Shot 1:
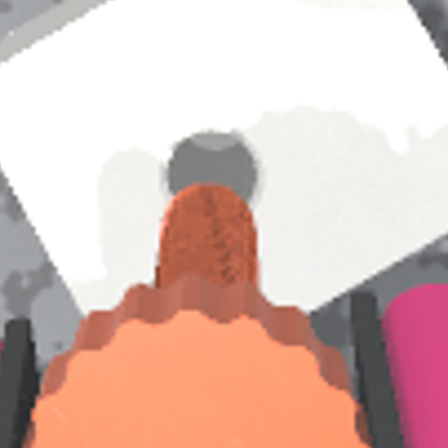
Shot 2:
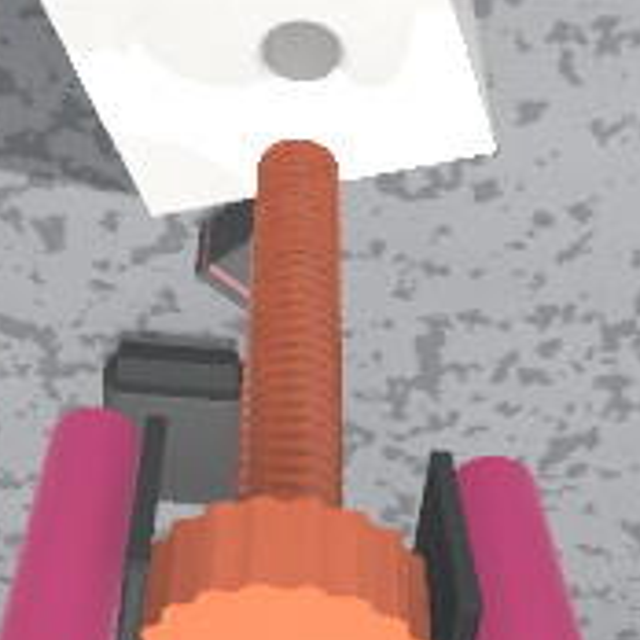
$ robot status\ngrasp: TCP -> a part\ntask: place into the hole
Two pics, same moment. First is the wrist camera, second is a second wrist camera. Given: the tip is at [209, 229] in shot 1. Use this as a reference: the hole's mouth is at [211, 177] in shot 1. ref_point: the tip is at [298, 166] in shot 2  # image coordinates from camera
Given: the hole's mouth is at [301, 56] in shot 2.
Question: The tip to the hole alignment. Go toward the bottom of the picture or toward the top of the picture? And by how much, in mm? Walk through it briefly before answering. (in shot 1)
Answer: Tip at [209, 229], hole at [211, 177]
Gap along the axis ≈ 20.1 mm
Pushed straight in, it lands at [211, 177]
Its miss has a component of 0.0 px toward the bottom of the picture
Scale that way ≈ 8.78 px/mm
Offset = 0.0 / 8.78 = 0.0 mm
Answer: 0.0 mm
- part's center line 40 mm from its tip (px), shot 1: [202, 393]
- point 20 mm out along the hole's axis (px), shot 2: [298, 165]
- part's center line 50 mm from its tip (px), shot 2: [285, 589]
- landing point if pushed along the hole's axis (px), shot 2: [301, 56]
